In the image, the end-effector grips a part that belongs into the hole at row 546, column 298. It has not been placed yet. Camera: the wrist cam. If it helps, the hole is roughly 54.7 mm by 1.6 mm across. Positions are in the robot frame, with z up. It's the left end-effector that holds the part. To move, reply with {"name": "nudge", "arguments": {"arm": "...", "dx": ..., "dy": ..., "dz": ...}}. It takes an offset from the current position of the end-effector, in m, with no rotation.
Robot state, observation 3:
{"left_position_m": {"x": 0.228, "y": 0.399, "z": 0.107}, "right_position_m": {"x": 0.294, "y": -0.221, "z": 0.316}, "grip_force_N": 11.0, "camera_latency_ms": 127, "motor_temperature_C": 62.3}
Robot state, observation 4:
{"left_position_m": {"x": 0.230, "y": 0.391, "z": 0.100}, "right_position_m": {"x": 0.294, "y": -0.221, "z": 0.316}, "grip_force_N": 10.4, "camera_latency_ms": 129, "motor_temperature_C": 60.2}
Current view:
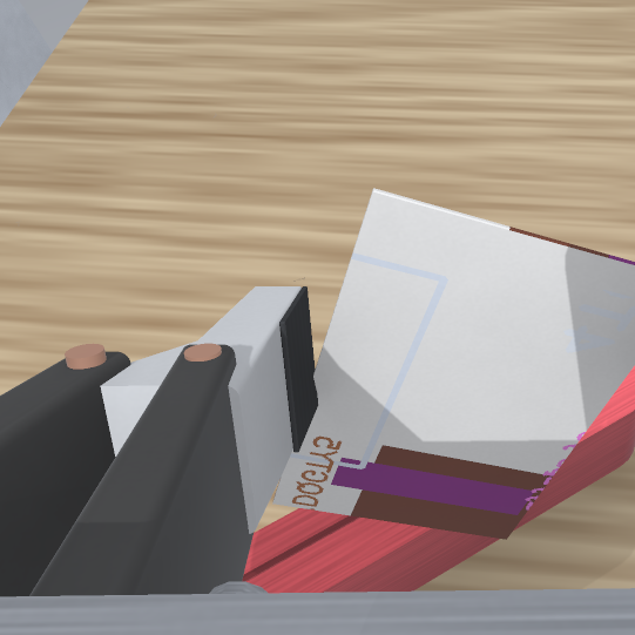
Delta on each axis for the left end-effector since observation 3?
{"x": 0.002, "y": -0.008, "z": -0.007}
